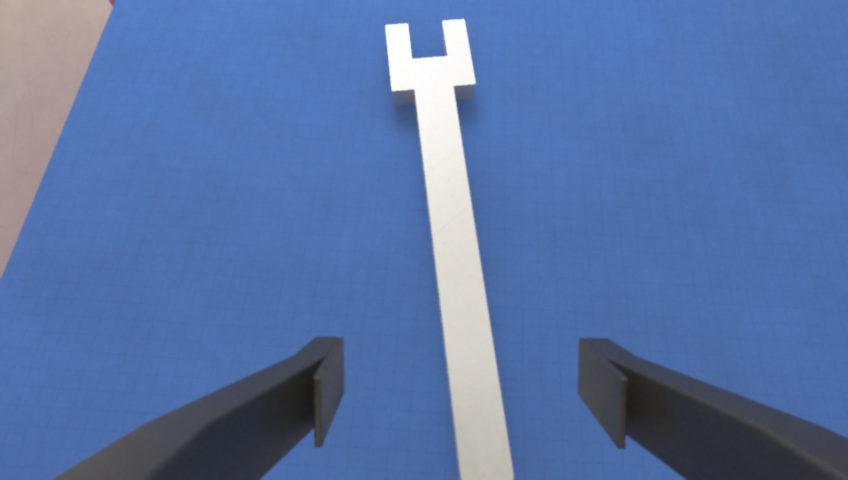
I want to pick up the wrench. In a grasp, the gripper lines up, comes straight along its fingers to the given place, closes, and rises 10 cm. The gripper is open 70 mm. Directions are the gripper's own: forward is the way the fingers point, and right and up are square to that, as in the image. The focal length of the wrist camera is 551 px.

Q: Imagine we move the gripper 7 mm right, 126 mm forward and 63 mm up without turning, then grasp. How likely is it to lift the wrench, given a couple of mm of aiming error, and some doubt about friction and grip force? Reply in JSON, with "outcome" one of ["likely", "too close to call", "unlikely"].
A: {"outcome": "too close to call"}

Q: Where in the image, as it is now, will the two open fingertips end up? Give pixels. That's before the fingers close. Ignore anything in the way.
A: (393, 169) and (528, 169)

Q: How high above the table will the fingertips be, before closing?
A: 16 mm
